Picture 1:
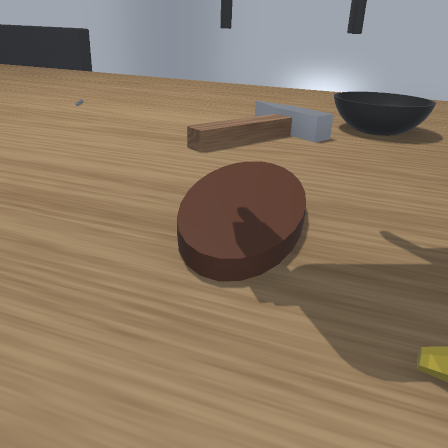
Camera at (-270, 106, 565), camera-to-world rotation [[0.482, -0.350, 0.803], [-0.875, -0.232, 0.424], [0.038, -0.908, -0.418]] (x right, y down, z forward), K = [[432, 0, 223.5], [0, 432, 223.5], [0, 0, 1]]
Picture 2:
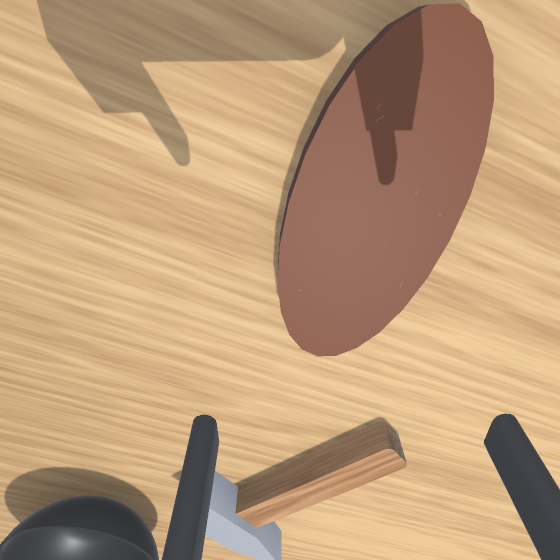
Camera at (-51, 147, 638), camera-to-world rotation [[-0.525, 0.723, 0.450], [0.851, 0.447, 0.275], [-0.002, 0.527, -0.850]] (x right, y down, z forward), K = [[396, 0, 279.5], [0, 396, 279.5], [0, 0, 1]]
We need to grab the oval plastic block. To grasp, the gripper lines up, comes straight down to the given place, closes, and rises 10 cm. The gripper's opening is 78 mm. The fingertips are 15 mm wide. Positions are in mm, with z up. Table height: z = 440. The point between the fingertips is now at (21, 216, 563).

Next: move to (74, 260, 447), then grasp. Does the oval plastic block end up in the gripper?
No.

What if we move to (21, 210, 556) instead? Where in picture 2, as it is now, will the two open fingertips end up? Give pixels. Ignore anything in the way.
(201, 402) and (460, 401)

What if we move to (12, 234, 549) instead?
(284, 396) and (526, 395)

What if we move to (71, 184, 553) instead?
(72, 453) and (297, 452)

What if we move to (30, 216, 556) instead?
(208, 426) and (454, 425)

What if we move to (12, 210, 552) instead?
(217, 375) and (476, 374)

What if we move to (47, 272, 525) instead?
(315, 433) and (492, 432)

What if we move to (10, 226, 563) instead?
(265, 421) and (539, 421)

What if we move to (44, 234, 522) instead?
(242, 391) and (429, 390)
